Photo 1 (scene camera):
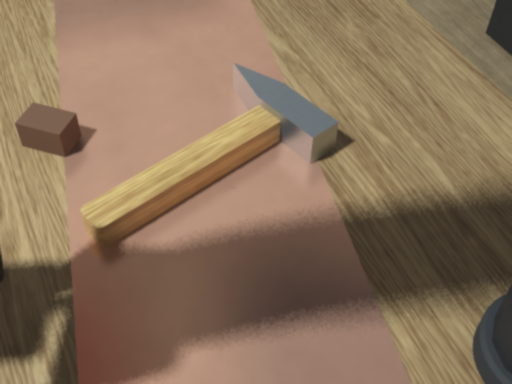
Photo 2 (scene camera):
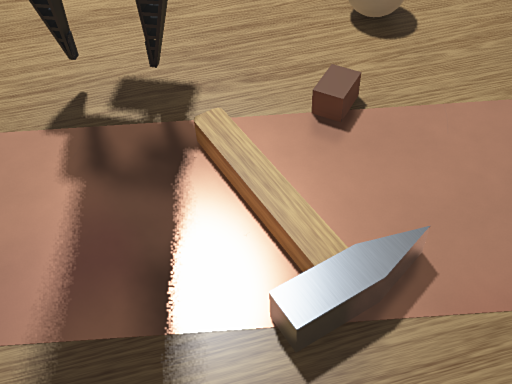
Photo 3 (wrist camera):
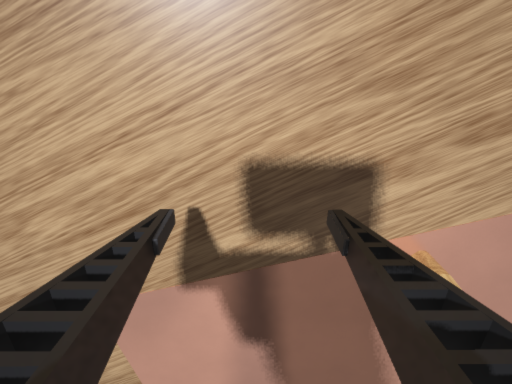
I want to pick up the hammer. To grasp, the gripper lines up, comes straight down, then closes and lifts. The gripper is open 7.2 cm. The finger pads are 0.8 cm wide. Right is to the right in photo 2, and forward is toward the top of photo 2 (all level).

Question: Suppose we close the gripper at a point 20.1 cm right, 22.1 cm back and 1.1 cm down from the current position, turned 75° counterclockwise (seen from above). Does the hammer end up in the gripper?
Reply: No
